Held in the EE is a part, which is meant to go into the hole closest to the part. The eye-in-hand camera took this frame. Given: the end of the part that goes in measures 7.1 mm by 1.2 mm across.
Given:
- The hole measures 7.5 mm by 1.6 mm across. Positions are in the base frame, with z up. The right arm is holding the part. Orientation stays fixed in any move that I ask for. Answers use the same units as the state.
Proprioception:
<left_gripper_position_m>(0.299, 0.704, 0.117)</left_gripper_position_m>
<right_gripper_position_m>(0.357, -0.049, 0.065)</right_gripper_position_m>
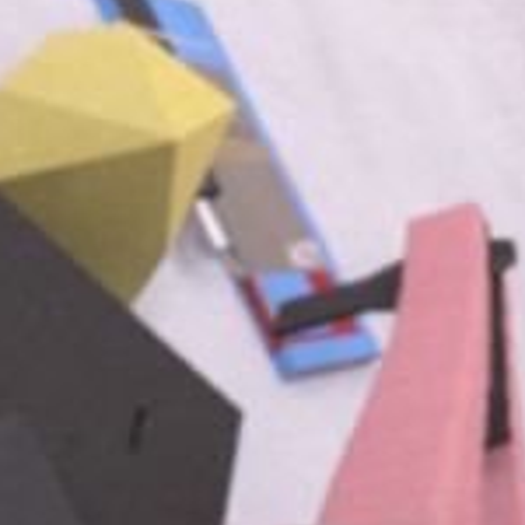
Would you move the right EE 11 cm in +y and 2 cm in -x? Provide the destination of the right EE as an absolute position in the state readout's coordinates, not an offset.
(0.337, 0.061, 0.065)
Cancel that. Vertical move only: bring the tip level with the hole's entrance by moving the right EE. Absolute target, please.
(0.357, -0.049, 0.040)
